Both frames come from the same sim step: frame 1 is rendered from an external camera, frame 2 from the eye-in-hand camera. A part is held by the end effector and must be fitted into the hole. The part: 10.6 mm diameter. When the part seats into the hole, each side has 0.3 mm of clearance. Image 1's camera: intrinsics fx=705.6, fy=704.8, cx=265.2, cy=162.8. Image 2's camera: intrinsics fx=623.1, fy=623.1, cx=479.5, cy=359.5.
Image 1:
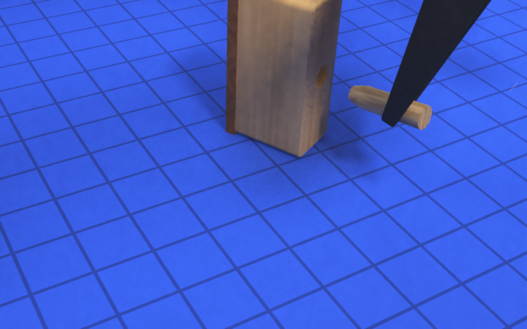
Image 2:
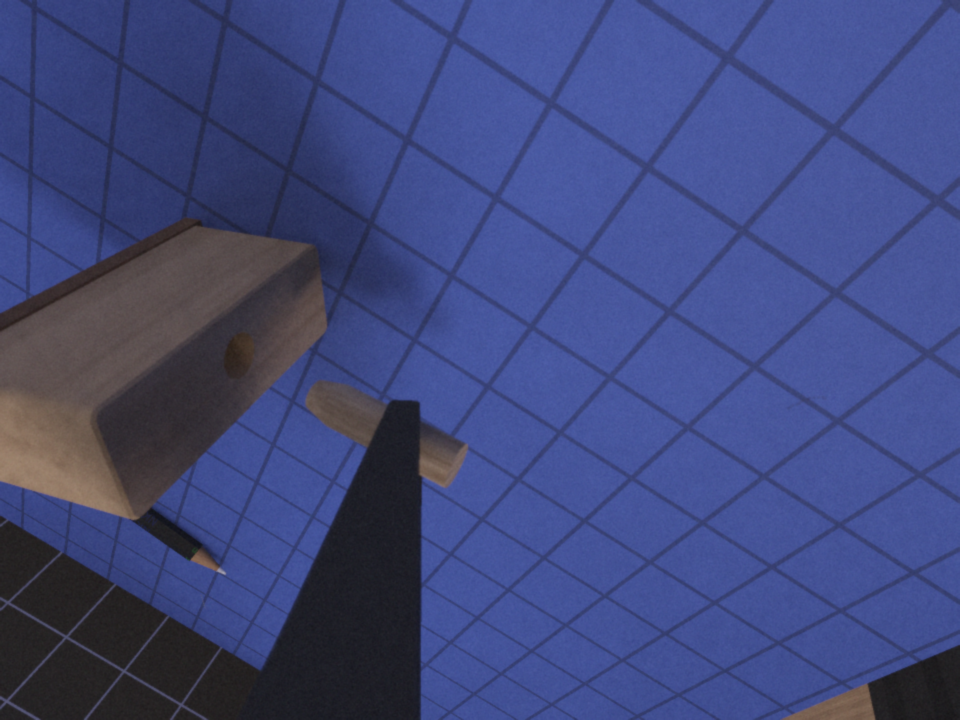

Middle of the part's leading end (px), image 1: (353, 93)
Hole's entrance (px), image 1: (322, 75)
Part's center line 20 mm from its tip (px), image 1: (390, 106)
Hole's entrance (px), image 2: (239, 355)
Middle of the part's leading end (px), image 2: (315, 393)
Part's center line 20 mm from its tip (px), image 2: (389, 431)
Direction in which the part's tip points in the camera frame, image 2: [-0.89, -0.41, 0.22]
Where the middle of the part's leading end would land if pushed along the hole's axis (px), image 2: (243, 378)
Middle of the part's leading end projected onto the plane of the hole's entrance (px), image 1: (316, 80)
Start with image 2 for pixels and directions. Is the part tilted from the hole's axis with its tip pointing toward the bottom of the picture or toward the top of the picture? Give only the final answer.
Up
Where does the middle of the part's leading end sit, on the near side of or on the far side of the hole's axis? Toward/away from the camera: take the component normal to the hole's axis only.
Far side
